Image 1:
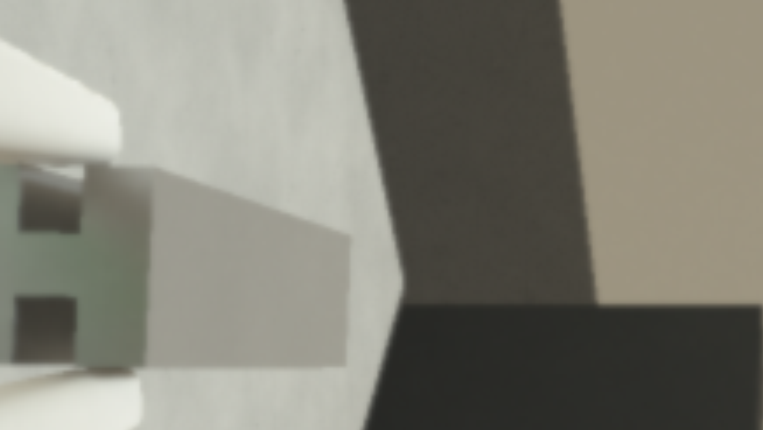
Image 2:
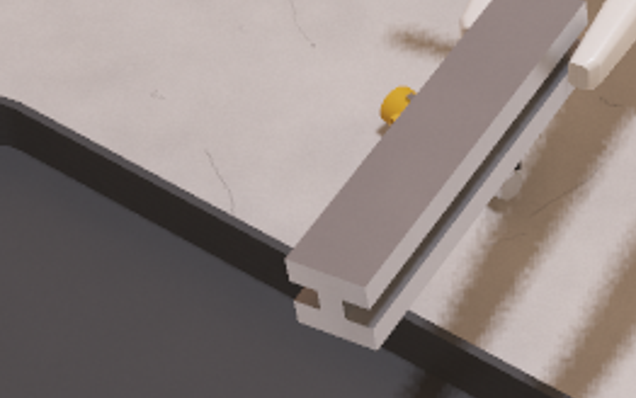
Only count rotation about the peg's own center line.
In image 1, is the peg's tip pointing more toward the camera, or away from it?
away

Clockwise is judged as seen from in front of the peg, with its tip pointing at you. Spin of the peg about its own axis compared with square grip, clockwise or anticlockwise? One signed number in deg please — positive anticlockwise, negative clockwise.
6

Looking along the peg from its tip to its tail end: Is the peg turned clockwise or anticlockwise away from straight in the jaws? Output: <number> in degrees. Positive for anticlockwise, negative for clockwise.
6

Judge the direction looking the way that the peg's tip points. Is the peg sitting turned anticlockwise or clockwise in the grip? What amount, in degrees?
6° clockwise
